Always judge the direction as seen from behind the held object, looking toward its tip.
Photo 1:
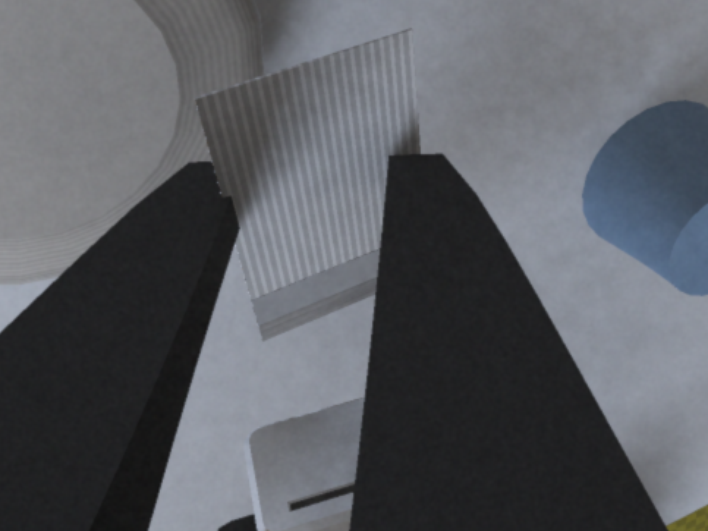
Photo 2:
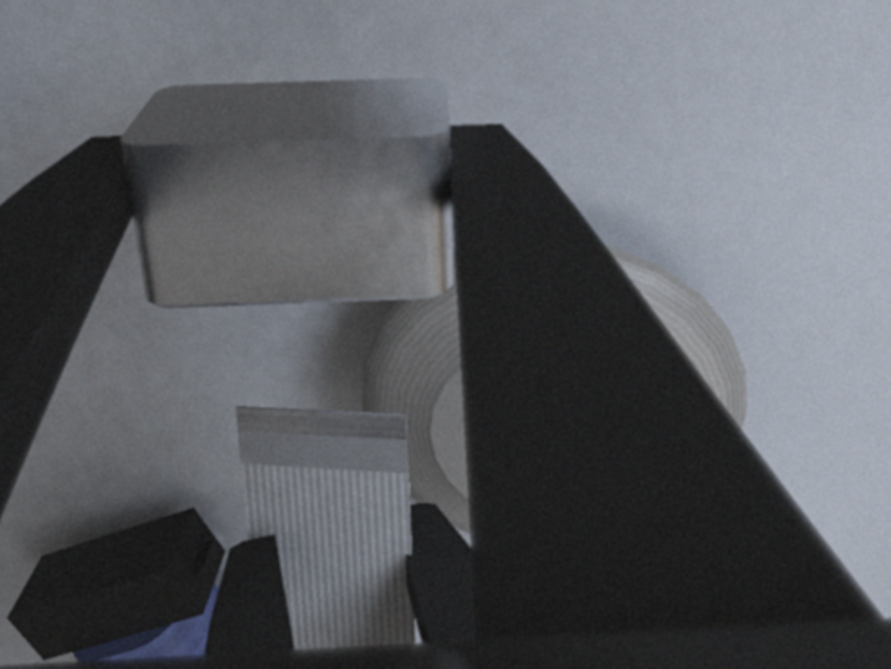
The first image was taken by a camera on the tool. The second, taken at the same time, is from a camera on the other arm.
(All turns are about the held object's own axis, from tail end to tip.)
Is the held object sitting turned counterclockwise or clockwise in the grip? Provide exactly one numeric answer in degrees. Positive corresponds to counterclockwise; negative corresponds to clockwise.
26
